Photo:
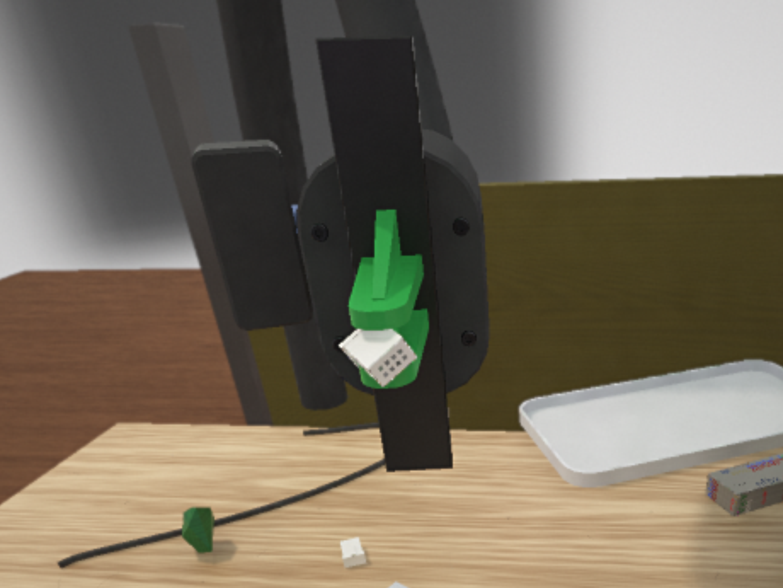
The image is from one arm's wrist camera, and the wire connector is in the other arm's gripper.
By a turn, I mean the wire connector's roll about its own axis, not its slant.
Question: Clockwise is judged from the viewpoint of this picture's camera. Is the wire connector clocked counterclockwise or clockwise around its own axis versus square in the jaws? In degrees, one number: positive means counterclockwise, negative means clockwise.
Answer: 30
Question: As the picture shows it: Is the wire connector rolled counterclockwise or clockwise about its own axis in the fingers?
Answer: Counterclockwise
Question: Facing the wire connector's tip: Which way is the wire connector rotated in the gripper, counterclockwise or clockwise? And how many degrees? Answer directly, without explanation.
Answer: 30 degrees counterclockwise
